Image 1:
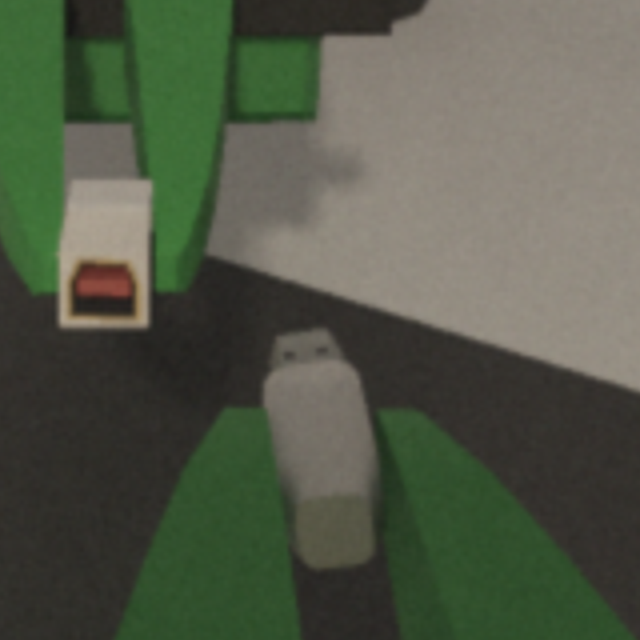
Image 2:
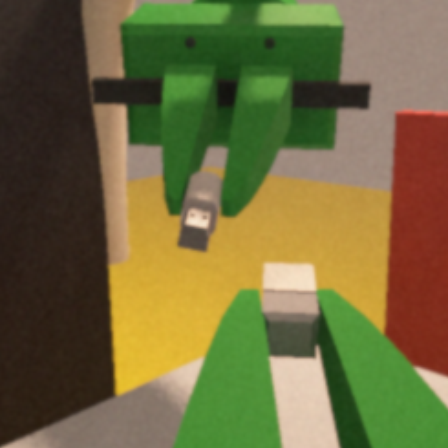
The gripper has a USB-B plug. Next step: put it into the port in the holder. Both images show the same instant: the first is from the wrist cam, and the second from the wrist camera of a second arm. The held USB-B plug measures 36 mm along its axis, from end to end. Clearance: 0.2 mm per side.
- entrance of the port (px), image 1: (103, 290)
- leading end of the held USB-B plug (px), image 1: (305, 360)
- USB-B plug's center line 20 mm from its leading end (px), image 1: (320, 445)
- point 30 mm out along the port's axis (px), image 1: (89, 420)
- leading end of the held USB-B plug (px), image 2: (193, 238)
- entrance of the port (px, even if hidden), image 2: (287, 284)
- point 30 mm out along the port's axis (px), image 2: (285, 234)
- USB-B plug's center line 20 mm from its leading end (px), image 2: (201, 205)
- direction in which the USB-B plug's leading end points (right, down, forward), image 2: [-0.08, 0.46, -0.88]
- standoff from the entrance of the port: 20.3 mm
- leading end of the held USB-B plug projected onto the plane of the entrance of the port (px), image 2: (184, 271)
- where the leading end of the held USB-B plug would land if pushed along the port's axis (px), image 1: (294, 278)
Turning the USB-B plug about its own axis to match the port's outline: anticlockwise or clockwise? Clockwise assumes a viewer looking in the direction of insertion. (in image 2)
clockwise
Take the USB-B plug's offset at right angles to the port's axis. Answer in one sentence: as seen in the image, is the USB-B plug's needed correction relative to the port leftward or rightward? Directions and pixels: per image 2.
Its needed correction is rightward.
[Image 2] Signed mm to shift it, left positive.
-24.1 mm
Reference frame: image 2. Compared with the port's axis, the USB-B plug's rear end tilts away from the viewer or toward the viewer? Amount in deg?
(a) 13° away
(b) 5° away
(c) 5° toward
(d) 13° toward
c
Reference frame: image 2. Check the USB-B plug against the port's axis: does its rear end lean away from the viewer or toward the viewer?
toward
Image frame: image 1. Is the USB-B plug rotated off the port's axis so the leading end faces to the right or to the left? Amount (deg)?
0°
